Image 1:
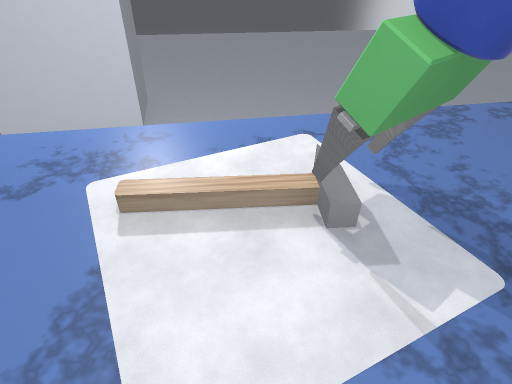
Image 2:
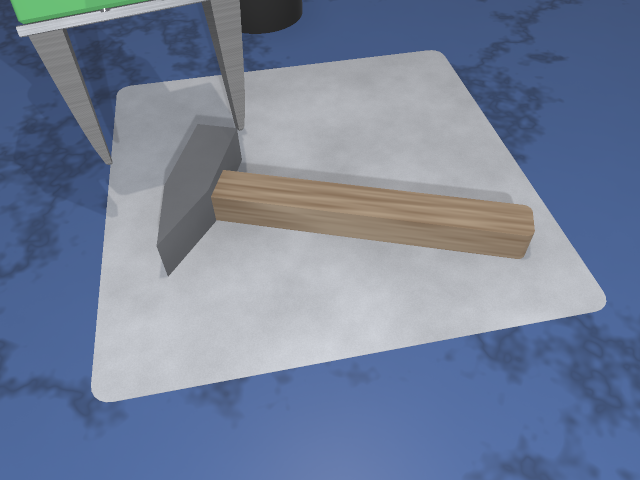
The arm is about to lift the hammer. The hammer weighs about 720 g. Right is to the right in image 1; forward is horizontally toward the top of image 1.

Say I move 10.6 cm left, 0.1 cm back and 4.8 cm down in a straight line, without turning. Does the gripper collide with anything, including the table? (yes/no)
yes
